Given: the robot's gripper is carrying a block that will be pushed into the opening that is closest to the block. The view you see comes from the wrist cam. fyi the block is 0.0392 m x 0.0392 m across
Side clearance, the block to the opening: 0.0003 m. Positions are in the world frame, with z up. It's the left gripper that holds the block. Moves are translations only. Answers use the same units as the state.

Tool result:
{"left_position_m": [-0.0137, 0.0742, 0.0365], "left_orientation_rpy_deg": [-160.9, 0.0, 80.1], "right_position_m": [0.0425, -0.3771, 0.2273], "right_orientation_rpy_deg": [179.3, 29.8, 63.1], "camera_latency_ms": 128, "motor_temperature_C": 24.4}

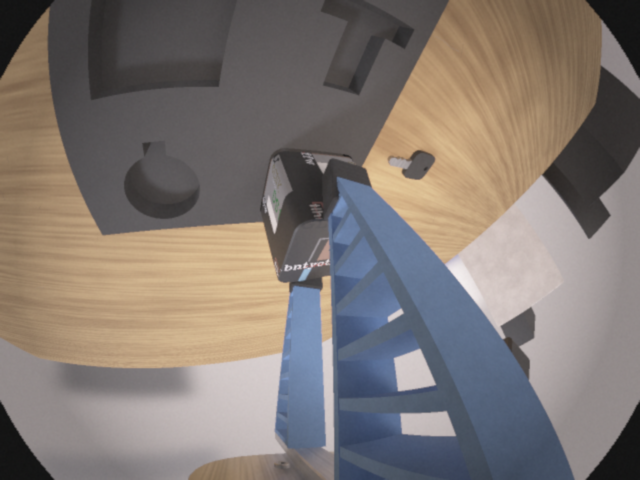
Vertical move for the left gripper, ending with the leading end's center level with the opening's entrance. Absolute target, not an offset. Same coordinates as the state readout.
[-0.0137, 0.0742, 0.0351]
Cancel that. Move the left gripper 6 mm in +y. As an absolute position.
[-0.0137, 0.0802, 0.0365]
